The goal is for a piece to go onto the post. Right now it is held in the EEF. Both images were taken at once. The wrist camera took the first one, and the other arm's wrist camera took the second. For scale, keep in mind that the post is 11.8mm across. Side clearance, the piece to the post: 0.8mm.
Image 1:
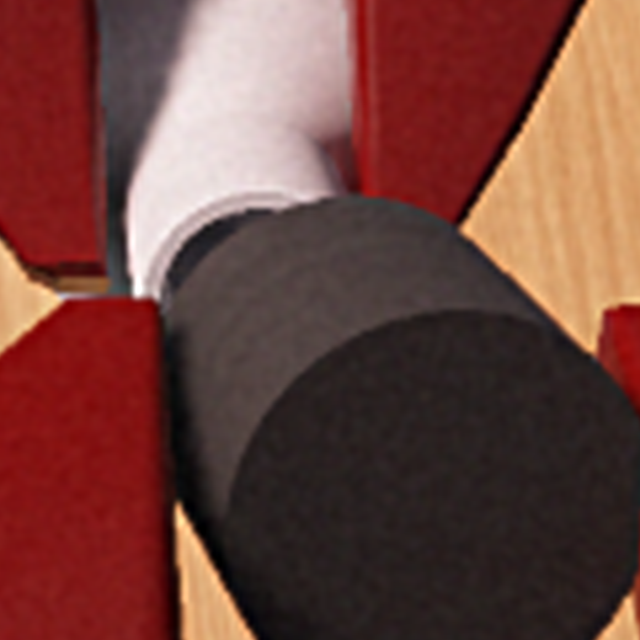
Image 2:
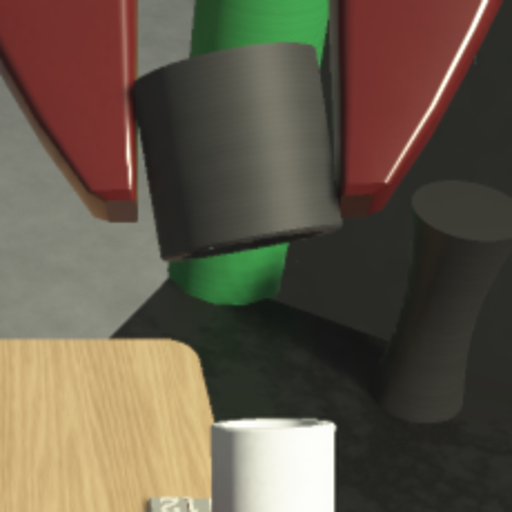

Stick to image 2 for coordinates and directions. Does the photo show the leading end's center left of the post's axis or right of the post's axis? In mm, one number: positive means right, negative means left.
-1.9
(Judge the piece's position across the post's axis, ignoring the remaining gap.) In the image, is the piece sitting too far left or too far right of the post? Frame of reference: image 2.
Left
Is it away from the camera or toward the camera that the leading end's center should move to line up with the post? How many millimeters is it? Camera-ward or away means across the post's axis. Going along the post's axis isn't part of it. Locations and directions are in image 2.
away, 1.9 mm
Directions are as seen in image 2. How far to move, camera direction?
1.9 mm away from the camera.
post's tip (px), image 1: x=259, y=304
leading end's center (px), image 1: x=336, y=383
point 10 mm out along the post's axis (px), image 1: x=275, y=372
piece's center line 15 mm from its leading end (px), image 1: x=436, y=514
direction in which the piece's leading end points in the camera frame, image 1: [-0.17, -0.29, 0.94]
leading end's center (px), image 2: x=251, y=245
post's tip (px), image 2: x=272, y=423
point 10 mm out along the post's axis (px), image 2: x=271, y=317
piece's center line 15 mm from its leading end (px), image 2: x=224, y=78
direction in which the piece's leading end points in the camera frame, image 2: [0.17, 0.97, 0.15]
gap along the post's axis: 16.6 mm
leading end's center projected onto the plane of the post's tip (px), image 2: x=252, y=425
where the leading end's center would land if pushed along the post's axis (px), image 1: x=301, y=269
